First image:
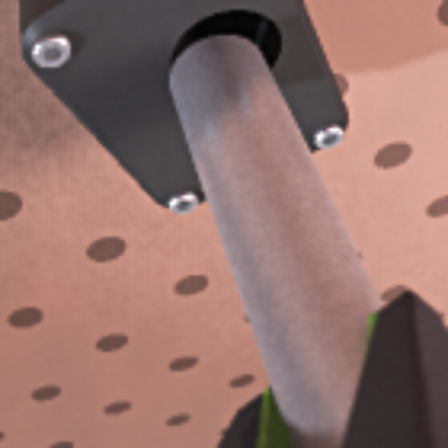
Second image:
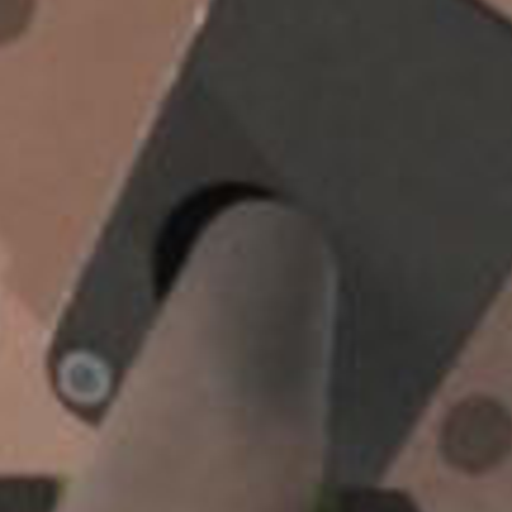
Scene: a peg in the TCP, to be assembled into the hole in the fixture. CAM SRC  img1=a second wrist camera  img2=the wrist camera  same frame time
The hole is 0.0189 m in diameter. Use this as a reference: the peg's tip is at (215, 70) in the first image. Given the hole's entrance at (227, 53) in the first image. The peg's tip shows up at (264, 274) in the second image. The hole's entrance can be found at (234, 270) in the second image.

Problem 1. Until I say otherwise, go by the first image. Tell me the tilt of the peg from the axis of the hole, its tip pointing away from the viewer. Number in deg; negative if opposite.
7
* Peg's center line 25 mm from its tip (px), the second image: (246, 335)
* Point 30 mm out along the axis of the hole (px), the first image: (272, 181)

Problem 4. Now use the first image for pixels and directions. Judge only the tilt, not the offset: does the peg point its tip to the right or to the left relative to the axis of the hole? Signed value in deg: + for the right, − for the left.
-2
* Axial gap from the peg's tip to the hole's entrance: 0.9 mm
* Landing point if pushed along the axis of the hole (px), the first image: (214, 66)
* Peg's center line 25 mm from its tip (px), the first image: (252, 160)
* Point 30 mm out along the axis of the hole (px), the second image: (239, 323)
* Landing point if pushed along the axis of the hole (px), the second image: (264, 272)

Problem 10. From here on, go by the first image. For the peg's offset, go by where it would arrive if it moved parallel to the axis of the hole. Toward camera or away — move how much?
1.9 mm toward the camera.

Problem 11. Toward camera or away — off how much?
1.9 mm away from the camera.
